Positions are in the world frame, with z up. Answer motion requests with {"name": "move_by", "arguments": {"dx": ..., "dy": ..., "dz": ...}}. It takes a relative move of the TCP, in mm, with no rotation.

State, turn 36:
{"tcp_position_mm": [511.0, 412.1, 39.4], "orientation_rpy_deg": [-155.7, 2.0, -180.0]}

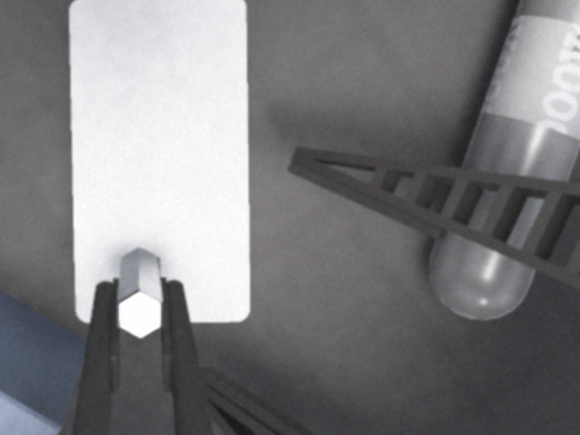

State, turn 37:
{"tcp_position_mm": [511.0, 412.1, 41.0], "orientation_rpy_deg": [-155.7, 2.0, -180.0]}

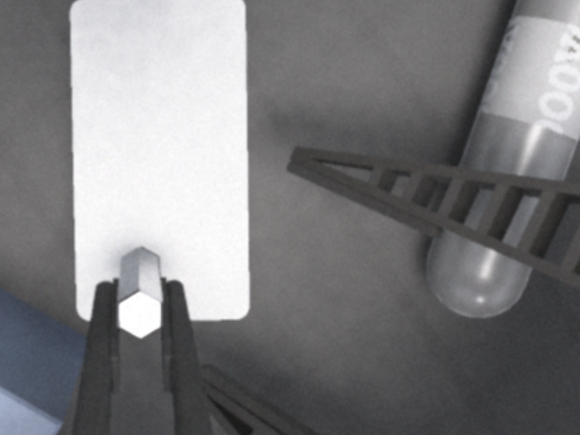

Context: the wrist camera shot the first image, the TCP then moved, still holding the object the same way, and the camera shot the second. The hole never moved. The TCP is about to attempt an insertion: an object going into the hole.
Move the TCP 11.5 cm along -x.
{"name": "move_by", "arguments": {"dx": -115.0, "dy": 0.0, "dz": 0.0}}

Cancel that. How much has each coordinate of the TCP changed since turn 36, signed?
[0.0, 0.0, 1.6]
